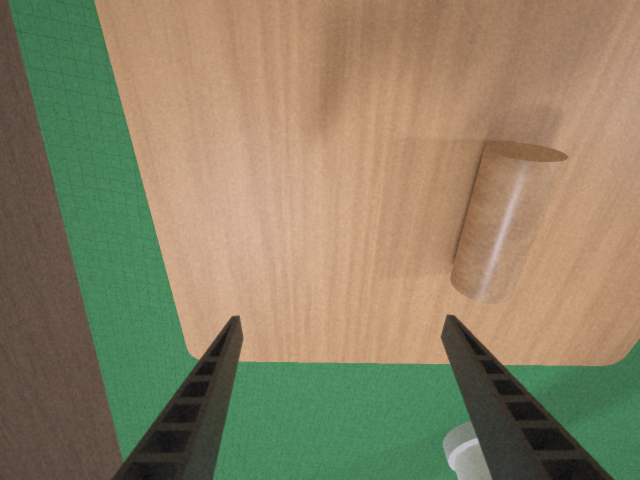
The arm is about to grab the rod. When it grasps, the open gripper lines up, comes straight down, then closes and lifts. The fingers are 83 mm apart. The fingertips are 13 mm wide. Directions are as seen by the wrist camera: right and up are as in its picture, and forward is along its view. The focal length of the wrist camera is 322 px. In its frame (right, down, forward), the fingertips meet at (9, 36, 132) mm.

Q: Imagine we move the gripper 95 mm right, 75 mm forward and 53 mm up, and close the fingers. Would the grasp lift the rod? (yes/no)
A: yes

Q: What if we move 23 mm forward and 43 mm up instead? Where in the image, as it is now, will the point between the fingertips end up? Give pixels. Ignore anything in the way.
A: (339, 225)

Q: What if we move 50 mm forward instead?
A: (336, 302)

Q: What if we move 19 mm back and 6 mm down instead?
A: (346, 357)

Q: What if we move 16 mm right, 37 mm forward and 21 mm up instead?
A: (367, 267)

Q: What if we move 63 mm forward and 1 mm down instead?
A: (335, 300)

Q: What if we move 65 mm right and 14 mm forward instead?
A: (483, 318)

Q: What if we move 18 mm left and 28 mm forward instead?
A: (302, 311)
